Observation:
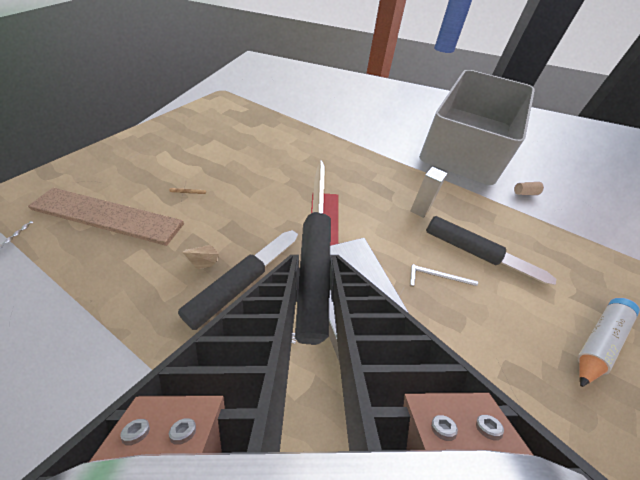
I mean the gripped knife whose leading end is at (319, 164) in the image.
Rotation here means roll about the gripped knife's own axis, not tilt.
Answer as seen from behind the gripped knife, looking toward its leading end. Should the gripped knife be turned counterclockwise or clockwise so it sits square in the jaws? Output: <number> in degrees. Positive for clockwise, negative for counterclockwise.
-19
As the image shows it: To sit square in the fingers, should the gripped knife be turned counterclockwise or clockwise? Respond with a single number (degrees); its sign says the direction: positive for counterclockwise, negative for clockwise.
19
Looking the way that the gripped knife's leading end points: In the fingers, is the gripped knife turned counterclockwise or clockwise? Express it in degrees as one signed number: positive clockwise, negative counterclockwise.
19
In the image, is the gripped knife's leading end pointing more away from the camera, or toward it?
away
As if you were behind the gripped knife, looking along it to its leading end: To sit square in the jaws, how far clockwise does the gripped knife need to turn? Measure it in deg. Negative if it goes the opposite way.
-19
